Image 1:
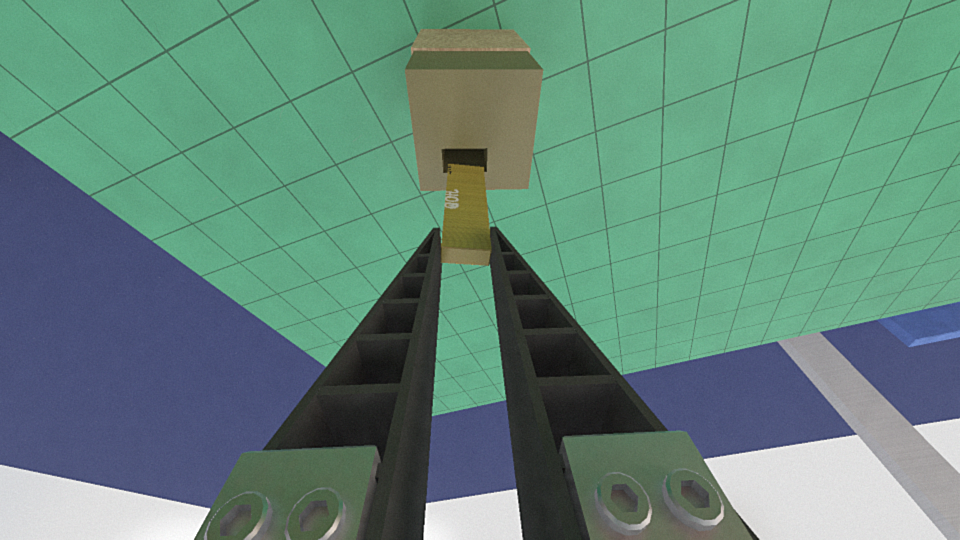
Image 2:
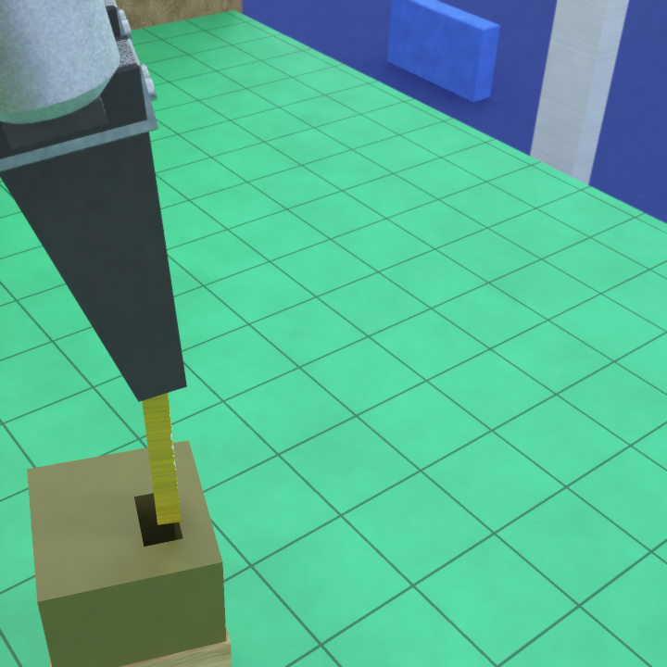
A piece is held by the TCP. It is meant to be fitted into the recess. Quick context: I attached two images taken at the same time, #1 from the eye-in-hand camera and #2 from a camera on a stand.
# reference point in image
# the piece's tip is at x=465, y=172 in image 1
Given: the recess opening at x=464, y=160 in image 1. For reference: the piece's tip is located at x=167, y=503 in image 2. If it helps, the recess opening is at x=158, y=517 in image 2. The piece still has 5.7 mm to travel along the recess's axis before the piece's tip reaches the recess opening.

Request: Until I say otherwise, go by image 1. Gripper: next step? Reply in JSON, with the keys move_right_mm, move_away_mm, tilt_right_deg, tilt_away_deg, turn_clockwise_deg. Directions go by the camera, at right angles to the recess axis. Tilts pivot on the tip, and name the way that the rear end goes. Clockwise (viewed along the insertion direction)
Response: {"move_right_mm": 0.0, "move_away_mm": -3.9, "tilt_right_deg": 1, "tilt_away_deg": 1, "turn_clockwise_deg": -6}
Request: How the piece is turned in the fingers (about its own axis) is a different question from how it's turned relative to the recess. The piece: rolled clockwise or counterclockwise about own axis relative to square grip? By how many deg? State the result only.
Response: clockwise, 6°
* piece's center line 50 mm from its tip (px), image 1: x=465, y=223
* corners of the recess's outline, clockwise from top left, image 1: x=441, y=148, x=487, y=148, x=486, y=172, x=443, y=172
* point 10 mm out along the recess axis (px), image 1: x=465, y=169
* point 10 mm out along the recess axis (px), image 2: x=156, y=498
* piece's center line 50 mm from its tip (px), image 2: x=156, y=401
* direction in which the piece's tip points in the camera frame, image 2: [-0.03, 0.79, 0.61]
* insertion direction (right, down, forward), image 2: [-0.04, 0.81, 0.59]
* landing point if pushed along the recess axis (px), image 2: x=168, y=514
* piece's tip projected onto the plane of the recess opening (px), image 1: x=465, y=167
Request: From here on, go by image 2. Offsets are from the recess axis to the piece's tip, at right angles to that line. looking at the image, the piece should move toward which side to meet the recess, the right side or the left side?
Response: the left side
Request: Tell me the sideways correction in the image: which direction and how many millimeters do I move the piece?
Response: Left, 4 mm
